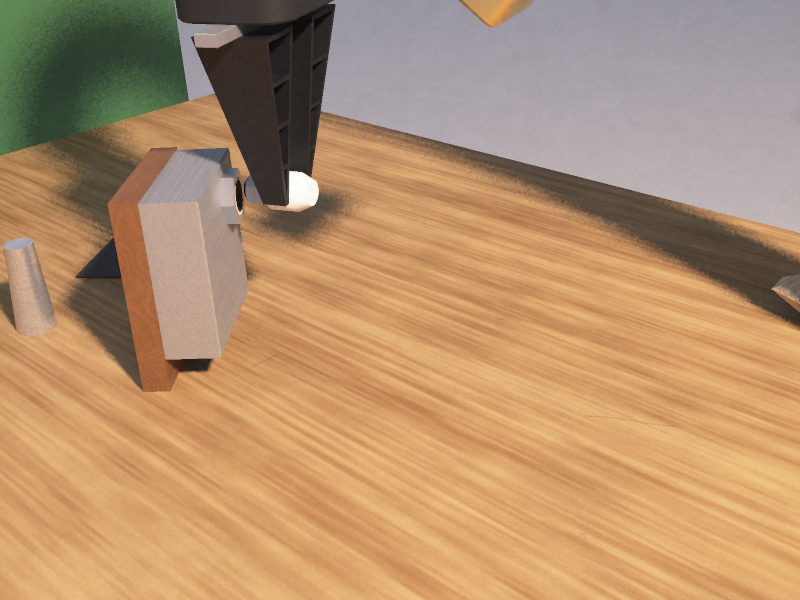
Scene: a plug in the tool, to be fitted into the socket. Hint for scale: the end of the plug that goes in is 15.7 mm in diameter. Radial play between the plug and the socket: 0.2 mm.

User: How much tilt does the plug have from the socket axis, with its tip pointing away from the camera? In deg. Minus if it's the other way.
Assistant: +18
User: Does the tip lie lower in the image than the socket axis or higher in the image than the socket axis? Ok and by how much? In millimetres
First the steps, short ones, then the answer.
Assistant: Tip at (249, 187), socket at (239, 195)
Gap along the axis ≈ 5.6 mm
Pushed straight in, it lands at (238, 188)
Its miss has a component of 7.7 px up in the image
Scale that way ≈ 2.03 px/mm
Offset = 7.7 / 2.03 = 3.8 mm
Answer: higher, 3.8 mm
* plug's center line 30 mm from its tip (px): (303, 192)
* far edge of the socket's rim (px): (242, 195)
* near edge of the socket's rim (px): (235, 195)
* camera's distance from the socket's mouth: 57.8 cm
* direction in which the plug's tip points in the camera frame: [-0.92, -0.11, 0.37]
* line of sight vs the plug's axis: 60°
